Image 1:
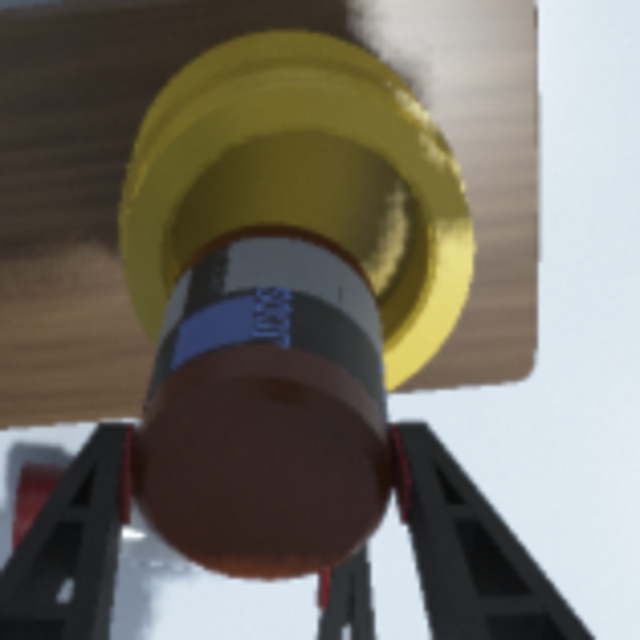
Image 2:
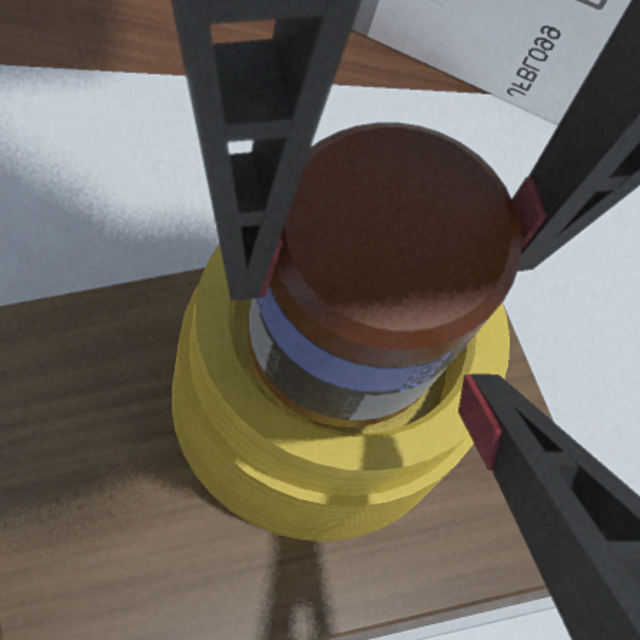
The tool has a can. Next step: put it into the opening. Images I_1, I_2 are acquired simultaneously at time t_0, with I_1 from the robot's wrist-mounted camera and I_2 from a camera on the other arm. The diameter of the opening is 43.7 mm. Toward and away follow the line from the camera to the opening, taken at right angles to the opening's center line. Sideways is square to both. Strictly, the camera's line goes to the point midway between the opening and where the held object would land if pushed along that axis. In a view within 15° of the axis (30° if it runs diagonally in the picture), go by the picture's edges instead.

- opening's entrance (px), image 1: [300, 260]
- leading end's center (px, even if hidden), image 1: [273, 313]
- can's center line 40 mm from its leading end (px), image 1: [262, 468]
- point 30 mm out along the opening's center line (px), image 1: [314, 339]
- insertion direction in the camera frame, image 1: [0.02, -0.48, 0.88]
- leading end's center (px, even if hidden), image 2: [342, 336]
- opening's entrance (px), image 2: [351, 320]
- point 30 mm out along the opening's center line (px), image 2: [393, 236]
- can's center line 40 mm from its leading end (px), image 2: [388, 243]
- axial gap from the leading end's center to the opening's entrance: 7.1 mm
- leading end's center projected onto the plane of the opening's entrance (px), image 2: [334, 353]
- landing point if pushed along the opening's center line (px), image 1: [272, 295]

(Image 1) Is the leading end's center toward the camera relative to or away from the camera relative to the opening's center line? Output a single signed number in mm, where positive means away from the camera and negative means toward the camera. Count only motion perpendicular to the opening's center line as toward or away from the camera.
5.5

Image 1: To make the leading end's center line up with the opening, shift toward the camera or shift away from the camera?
toward

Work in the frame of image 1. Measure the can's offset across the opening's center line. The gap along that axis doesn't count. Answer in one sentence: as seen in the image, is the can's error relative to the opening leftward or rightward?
Its error is leftward.

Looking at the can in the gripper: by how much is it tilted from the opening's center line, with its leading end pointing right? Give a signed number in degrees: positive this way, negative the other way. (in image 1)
5

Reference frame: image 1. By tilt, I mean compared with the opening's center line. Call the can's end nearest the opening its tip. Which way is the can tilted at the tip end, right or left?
Right

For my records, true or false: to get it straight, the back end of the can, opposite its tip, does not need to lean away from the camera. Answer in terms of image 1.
True

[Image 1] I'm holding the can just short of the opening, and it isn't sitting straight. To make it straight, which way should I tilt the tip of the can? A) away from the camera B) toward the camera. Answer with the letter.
A
